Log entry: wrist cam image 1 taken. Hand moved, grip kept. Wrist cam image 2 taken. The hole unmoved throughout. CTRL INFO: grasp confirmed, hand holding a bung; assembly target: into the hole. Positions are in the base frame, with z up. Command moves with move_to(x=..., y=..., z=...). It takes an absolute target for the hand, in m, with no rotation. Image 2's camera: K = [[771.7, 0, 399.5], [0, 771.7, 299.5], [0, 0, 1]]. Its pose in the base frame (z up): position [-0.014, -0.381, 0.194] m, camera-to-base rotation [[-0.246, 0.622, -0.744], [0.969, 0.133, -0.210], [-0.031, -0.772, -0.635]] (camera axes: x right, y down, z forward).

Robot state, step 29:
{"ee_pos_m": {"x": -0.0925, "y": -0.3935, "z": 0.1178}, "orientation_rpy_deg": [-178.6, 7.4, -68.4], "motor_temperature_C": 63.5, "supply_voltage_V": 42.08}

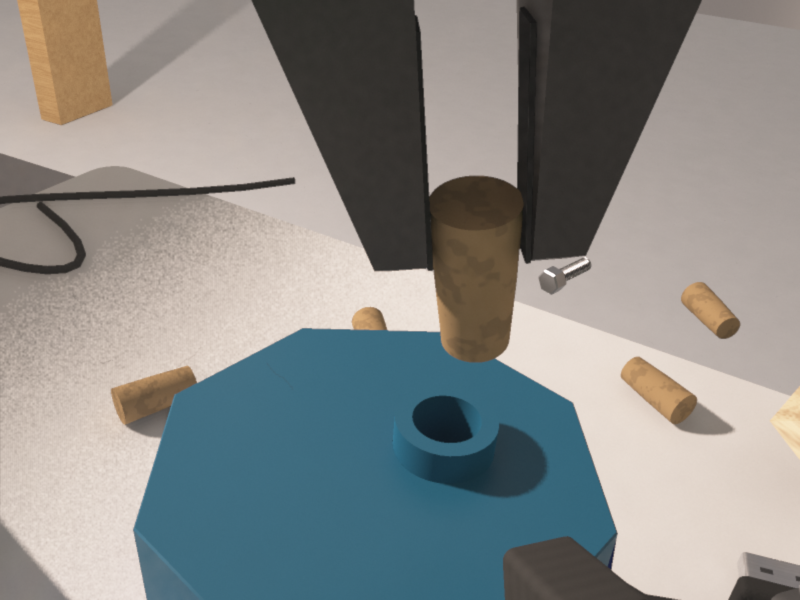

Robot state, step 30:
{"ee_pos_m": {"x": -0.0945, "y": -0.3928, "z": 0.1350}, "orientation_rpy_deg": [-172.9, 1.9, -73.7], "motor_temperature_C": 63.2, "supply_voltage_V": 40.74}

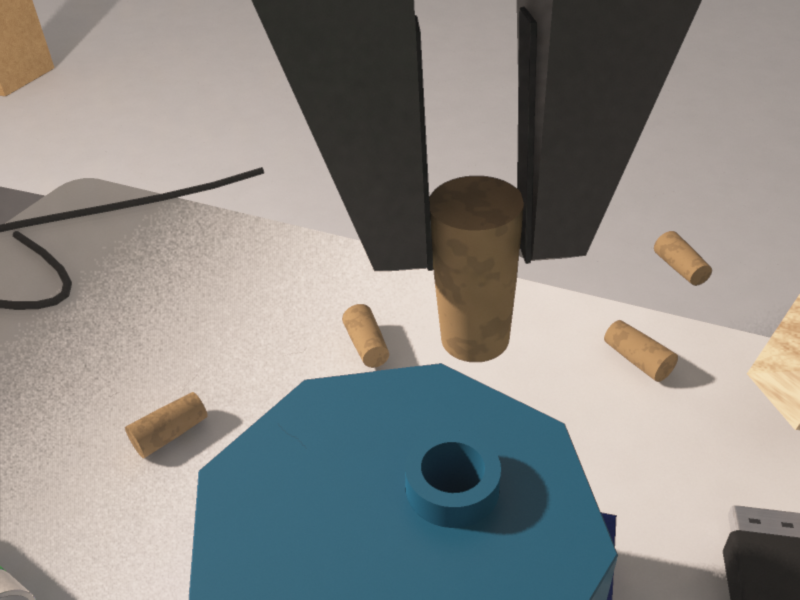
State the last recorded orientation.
[-172.9, 1.9, -73.7]

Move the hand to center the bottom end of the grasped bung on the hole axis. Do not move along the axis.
move_to(x=-0.1035, y=-0.3974, z=0.1350)

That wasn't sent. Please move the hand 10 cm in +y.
move_to(x=-0.0945, y=-0.2928, z=0.1350)

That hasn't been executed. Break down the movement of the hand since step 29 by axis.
{"x": -0.0020, "y": 0.0007, "z": 0.0172}
